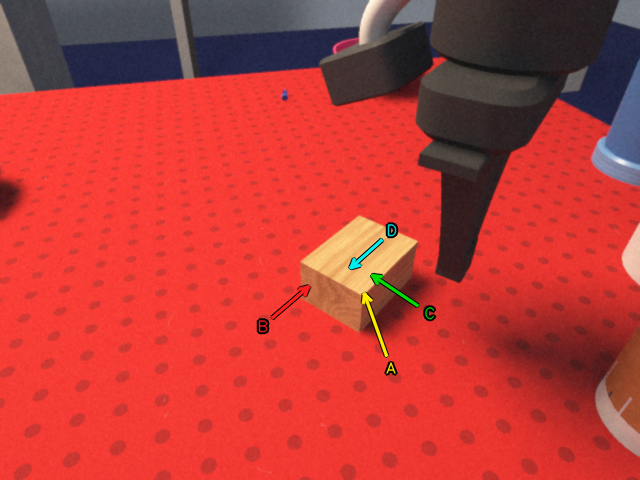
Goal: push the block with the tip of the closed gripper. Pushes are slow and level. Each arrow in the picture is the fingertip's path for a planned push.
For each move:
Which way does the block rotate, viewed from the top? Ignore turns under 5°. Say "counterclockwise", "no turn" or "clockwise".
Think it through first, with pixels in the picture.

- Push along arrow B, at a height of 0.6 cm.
Center of mass: (359, 270)
Path: (272, 317) to (308, 286)
Looking along the push, its line passes 2.6 cm left of the center of mass.
Pushing on the left turns it clockwise.
Answer: clockwise
